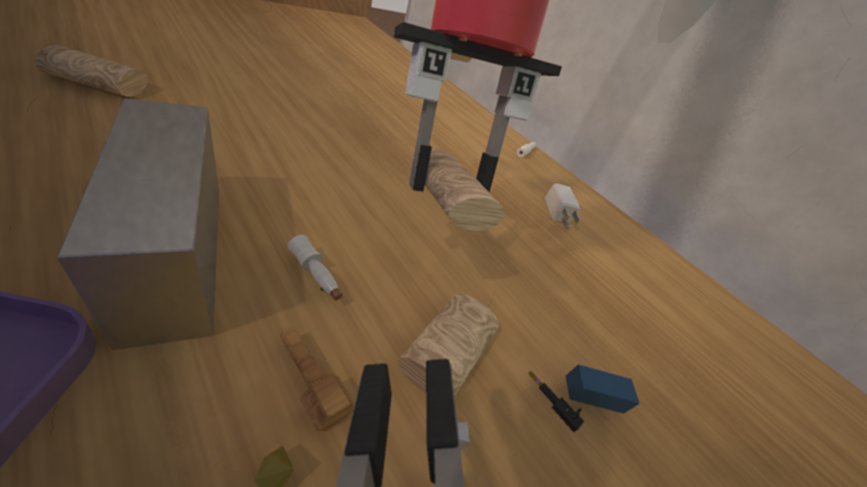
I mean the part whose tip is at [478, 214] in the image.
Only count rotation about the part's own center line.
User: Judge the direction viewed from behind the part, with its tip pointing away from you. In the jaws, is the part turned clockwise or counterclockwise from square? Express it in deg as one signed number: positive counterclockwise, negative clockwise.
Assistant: 7
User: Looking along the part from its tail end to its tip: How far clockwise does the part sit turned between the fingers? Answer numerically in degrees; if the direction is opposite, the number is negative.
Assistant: -7
